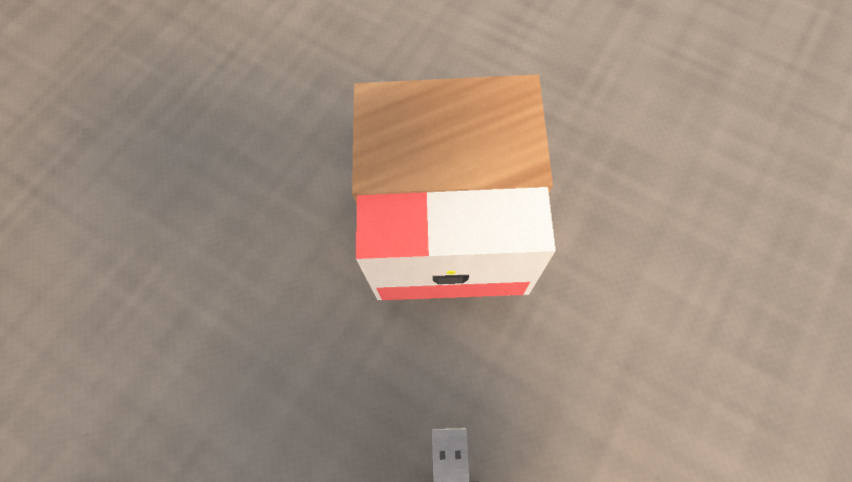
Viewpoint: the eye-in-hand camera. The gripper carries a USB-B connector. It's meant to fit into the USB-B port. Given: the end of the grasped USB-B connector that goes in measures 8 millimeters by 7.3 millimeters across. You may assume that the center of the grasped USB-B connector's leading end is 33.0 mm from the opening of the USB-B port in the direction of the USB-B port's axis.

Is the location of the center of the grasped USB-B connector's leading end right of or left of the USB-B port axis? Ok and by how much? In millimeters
Left, 2.0 mm
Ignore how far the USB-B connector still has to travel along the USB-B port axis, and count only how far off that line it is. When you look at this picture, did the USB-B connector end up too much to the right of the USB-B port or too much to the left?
left
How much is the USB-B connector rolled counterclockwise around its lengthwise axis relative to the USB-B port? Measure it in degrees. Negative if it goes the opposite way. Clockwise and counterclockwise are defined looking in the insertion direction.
0
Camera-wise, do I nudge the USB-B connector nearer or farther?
nearer
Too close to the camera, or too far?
Too far.
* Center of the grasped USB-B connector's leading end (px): (449, 428)
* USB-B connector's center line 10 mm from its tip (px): (451, 474)
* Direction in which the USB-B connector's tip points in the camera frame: [-0.03, -0.94, 0.34]
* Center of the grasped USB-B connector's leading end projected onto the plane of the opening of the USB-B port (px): (443, 292)
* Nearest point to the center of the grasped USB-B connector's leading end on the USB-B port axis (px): (457, 427)
